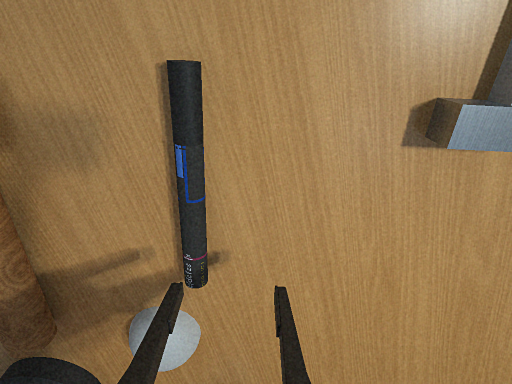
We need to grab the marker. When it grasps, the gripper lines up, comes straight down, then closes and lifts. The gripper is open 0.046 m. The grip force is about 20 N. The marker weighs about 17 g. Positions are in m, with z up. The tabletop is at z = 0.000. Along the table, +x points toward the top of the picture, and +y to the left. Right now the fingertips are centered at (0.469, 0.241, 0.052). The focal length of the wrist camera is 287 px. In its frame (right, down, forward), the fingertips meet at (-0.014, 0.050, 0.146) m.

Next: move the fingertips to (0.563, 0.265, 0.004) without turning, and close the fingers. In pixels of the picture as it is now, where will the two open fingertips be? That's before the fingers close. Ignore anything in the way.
(137, 78) and (228, 82)

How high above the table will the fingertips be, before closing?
0.004 m

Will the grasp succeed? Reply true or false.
true
